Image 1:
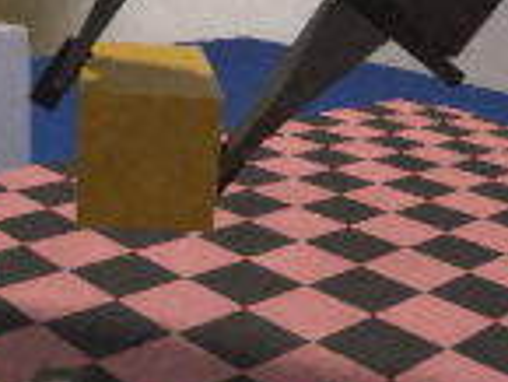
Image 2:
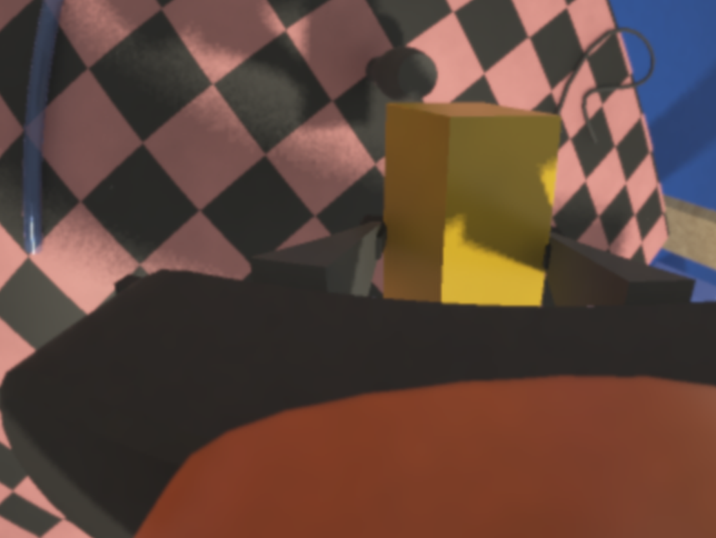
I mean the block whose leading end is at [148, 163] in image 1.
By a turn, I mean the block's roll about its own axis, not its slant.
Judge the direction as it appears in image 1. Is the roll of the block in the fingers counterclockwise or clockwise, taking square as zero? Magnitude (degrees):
32 deg counterclockwise

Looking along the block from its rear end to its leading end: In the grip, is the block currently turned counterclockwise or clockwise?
Clockwise

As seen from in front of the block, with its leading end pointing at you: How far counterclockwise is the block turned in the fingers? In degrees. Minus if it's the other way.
32
